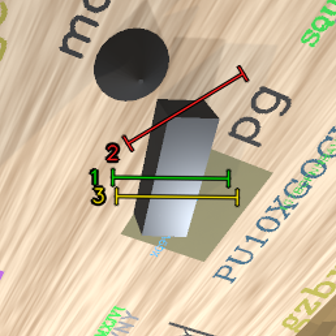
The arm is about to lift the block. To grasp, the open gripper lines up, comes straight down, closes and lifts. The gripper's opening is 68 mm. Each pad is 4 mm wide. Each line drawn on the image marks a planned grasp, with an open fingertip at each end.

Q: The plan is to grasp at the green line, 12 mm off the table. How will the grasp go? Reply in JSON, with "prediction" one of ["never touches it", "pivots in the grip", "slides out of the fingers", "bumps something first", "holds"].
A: {"prediction": "holds"}
